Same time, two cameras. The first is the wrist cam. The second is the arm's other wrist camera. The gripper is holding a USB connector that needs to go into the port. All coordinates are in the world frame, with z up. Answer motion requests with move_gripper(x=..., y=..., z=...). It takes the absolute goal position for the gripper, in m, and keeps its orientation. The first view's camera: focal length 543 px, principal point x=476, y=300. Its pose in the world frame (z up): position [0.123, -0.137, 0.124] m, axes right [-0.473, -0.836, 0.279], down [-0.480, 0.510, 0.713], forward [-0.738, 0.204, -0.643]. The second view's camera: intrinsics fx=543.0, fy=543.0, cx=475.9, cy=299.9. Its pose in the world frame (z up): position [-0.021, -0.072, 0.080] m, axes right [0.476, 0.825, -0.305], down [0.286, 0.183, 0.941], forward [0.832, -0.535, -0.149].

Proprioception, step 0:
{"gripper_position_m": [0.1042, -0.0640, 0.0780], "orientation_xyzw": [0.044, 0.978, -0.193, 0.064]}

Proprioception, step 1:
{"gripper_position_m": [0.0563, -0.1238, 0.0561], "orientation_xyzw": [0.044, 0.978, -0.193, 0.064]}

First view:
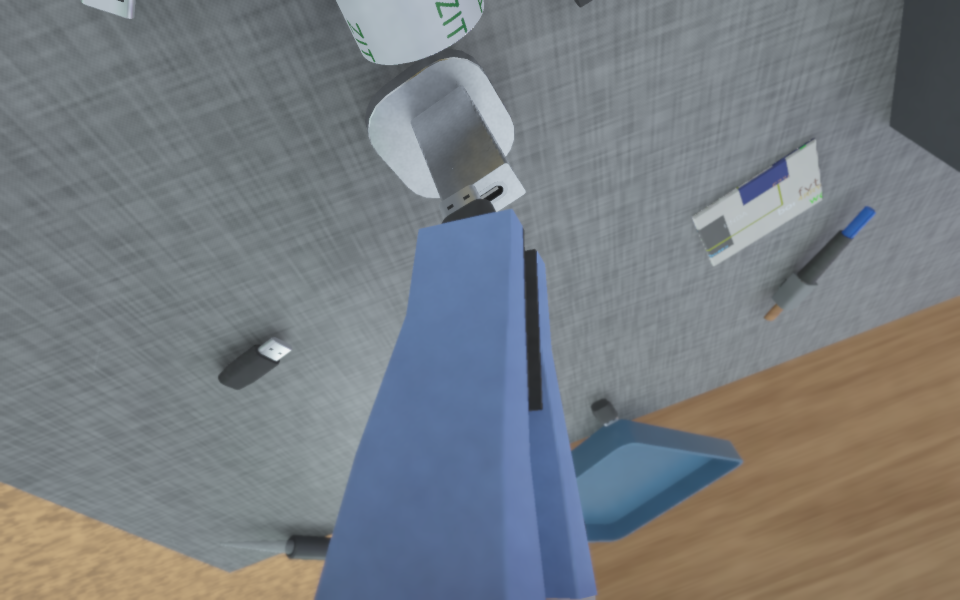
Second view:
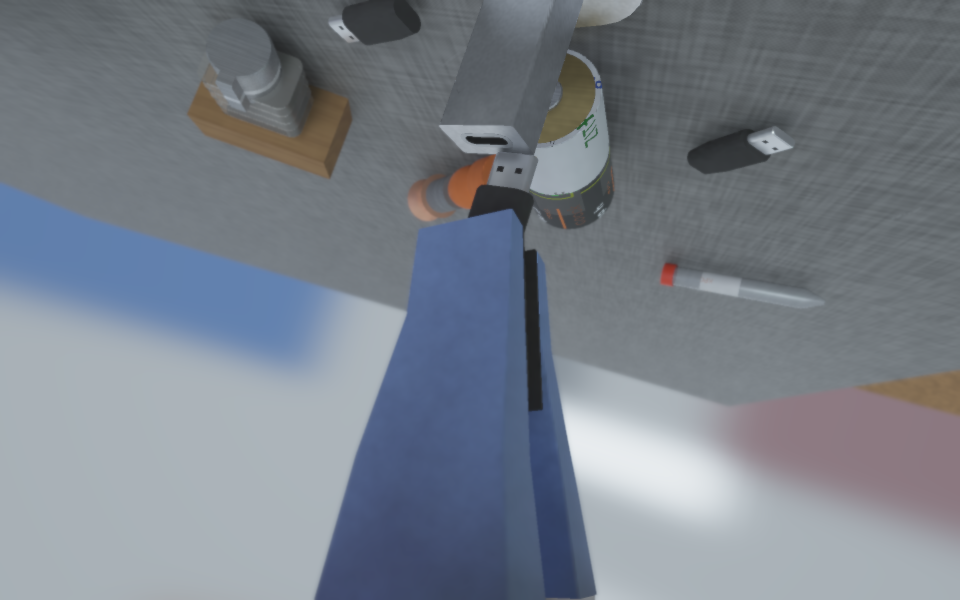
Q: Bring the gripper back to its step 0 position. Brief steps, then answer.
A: Now at [0.0563, -0.1238, 0.0561]
Move by [0.0479, 0.0598, 0.0219]
x: 0.0563 + 0.0479 = 0.1042
y: -0.1238 + 0.0598 = -0.0640
z: 0.0561 + 0.0219 = 0.0780
Answer: move_gripper(x=0.1042, y=-0.0640, z=0.0780)
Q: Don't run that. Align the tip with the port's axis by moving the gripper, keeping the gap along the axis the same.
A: move_gripper(x=0.0518, y=-0.1280, z=0.0561)
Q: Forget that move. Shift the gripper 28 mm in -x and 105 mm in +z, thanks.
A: move_gripper(x=0.0283, y=-0.1238, z=0.1611)
